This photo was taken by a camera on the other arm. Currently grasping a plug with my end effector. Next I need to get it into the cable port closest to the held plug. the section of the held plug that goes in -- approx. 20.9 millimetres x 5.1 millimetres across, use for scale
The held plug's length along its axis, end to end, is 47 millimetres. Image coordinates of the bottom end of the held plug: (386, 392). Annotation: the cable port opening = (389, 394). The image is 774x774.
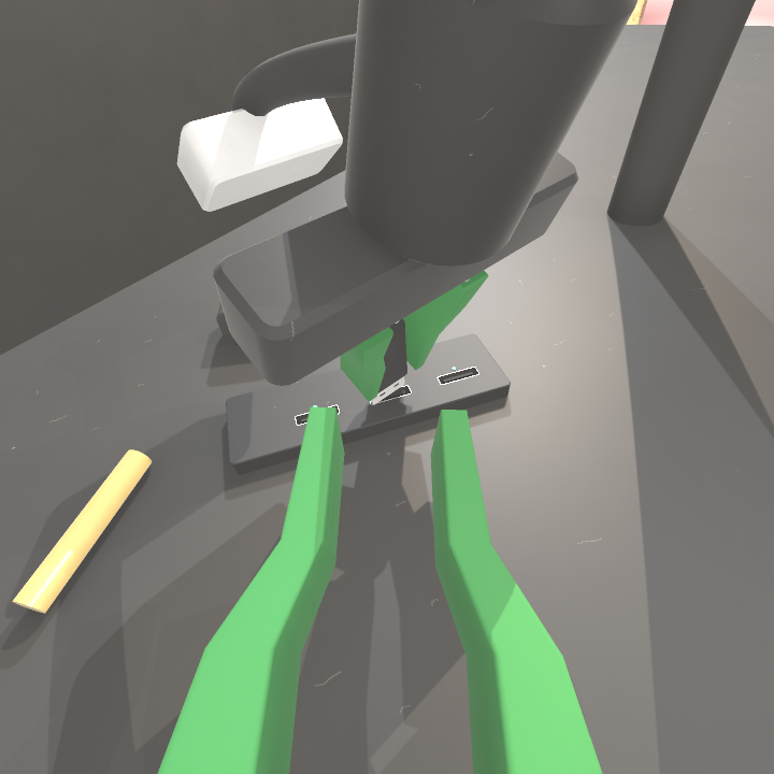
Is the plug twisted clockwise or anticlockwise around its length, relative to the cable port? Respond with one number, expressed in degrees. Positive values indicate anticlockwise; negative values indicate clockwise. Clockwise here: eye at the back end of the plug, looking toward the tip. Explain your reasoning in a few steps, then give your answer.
Across its tip, its midline runs from (371, 402) to (401, 381)
Matched to the cable port, that would run from (367, 397) to (405, 386)
So it's rolled about 23° anticlockwise
Answer: +23
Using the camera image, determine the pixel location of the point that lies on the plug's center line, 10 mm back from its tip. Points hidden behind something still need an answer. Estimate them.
(385, 378)
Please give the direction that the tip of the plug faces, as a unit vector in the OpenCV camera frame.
[0.07, 0.68, 0.73]
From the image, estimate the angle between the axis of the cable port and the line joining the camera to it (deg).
42°
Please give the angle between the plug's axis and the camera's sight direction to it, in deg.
43°
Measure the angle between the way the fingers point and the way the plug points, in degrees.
20°
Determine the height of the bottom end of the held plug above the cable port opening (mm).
1.5 mm
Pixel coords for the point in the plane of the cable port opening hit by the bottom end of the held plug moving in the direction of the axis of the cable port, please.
(387, 394)
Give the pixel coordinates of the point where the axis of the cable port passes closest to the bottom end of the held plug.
(389, 392)
